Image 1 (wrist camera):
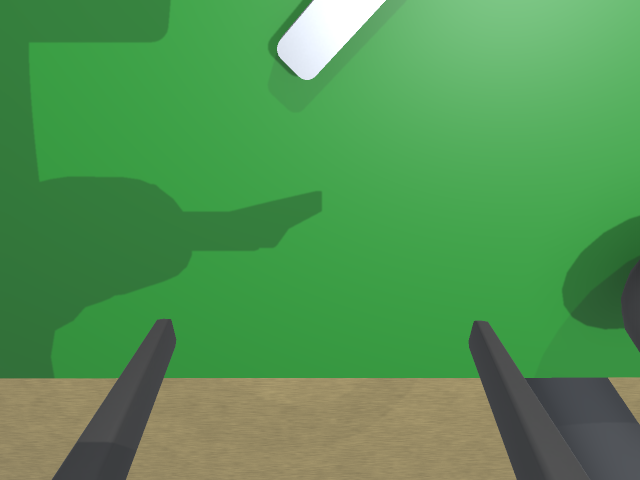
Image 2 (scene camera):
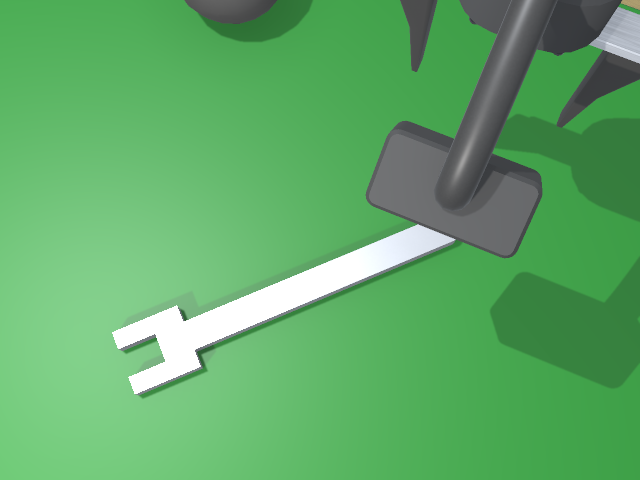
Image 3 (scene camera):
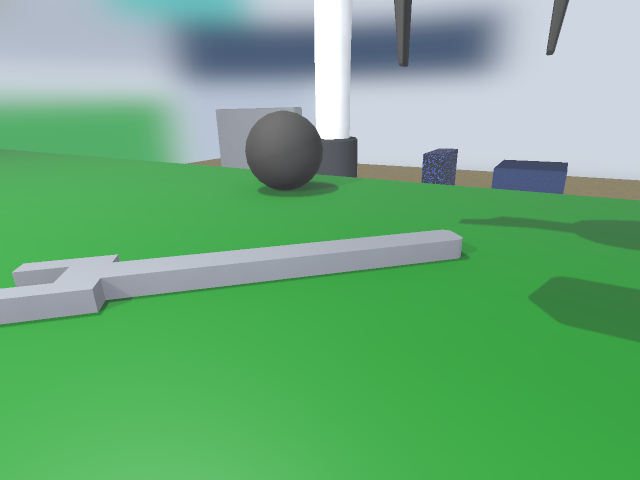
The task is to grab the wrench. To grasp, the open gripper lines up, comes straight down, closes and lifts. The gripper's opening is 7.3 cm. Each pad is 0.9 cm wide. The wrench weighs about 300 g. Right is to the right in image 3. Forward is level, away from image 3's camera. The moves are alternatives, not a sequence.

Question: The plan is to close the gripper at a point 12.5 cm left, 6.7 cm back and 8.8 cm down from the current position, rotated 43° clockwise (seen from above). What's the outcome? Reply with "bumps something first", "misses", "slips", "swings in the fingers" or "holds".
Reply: holds

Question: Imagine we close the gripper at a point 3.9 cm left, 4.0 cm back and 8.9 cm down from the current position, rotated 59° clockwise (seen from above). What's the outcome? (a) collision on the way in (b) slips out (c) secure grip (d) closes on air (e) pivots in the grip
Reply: e

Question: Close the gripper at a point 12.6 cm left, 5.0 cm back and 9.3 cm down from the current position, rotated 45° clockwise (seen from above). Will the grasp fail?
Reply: No.
